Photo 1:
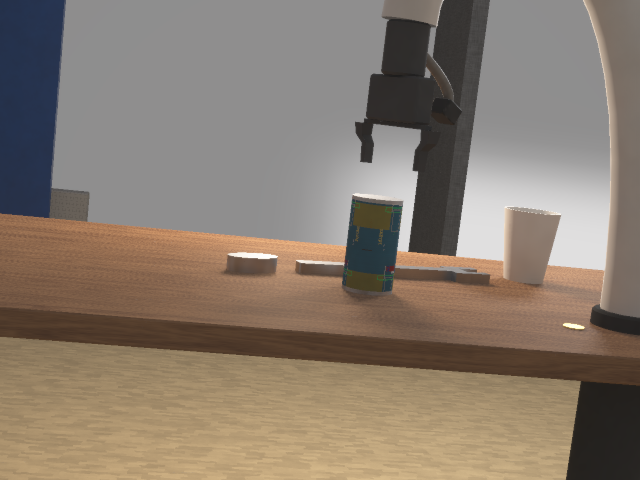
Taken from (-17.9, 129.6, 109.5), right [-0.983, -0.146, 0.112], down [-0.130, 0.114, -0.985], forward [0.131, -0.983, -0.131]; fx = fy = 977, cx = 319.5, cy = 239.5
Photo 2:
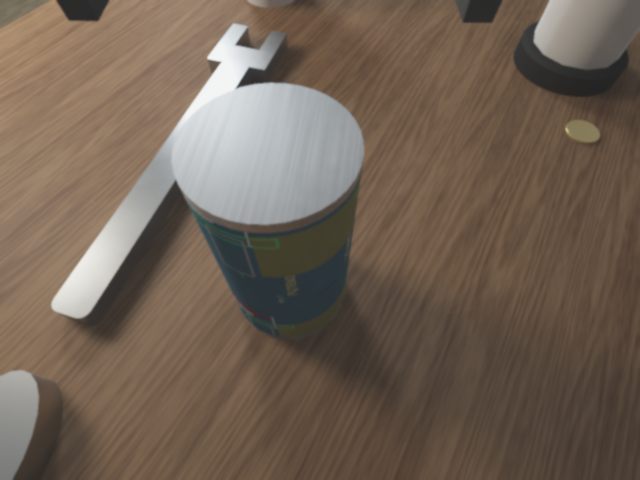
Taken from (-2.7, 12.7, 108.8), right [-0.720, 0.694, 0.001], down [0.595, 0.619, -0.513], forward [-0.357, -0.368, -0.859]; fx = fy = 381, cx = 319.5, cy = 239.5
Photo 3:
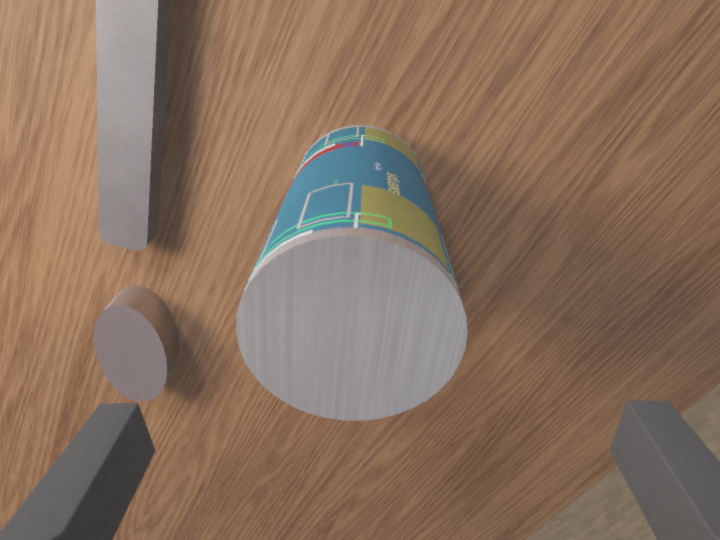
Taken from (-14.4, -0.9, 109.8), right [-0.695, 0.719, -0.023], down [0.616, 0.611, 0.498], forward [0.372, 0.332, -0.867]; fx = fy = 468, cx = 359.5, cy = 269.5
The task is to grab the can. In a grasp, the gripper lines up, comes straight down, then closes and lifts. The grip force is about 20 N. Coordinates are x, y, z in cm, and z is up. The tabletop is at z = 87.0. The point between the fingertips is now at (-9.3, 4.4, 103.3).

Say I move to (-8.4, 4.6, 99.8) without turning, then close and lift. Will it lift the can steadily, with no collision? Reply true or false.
false

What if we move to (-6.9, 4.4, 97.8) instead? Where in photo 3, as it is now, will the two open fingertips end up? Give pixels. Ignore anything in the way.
(180, 329) and (472, 326)

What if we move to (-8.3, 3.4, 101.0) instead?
(132, 354) and (515, 351)
